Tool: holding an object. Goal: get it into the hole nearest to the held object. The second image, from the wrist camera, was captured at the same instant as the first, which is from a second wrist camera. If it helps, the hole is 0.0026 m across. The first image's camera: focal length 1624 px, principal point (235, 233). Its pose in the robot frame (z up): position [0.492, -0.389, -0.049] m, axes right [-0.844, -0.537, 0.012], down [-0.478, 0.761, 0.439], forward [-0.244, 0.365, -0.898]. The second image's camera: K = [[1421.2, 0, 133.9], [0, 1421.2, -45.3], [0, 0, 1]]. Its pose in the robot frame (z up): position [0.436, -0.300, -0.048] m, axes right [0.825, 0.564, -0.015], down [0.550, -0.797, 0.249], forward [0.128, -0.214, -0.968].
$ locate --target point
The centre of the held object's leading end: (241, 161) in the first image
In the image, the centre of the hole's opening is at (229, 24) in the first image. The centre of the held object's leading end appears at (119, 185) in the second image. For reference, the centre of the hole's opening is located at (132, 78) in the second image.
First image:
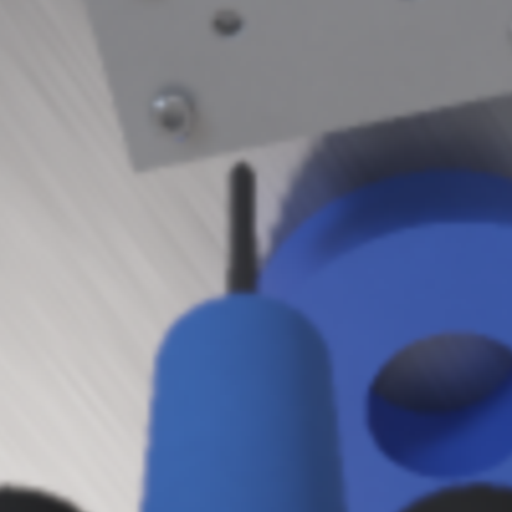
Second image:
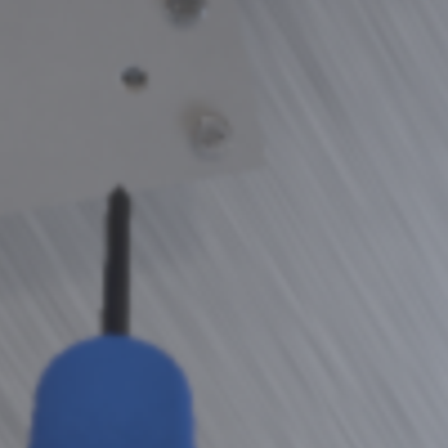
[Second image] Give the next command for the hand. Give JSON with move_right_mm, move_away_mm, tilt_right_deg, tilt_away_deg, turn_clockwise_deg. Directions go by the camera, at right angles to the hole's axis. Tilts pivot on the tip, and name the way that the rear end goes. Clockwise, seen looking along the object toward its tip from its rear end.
{"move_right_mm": 0.8, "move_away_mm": 0.8, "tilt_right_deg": -1, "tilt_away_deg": -2, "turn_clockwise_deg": 0}
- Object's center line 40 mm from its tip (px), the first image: (242, 416)
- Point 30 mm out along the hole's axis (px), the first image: (232, 142)
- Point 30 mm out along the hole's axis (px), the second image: (127, 185)
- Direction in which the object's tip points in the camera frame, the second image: [0.00, -0.28, 0.96]
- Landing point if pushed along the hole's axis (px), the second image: (126, 71)
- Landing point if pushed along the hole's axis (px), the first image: (237, 32)
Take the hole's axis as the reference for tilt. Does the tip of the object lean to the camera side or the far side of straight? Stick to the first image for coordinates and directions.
It leans to the far side, by 1.6°.
